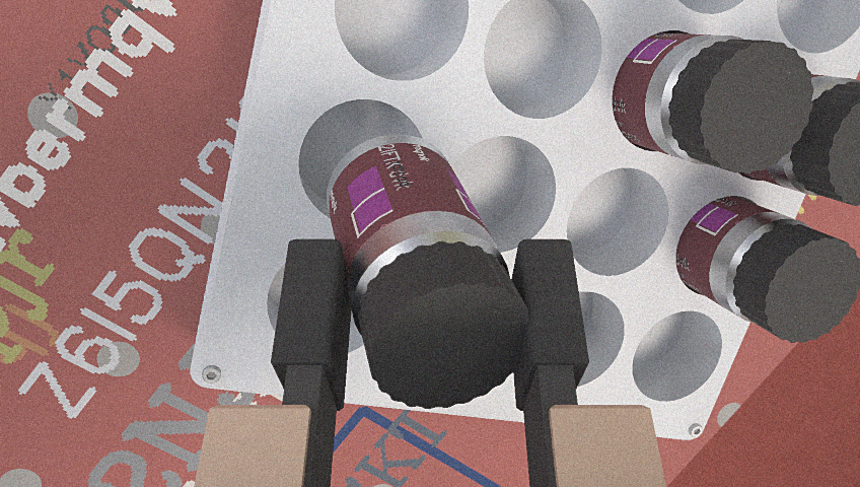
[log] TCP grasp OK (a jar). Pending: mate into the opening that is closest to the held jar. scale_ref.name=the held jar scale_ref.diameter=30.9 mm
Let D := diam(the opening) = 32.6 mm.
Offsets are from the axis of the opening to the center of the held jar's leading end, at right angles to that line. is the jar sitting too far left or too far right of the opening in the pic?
too far right
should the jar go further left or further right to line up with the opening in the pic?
further left
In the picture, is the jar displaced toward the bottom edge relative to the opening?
Yes
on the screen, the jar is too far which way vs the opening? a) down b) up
a
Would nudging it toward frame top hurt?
No
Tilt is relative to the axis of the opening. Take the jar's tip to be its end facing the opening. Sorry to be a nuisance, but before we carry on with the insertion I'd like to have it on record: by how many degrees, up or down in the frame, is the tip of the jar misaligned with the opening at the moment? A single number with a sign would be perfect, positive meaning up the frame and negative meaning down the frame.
+16°
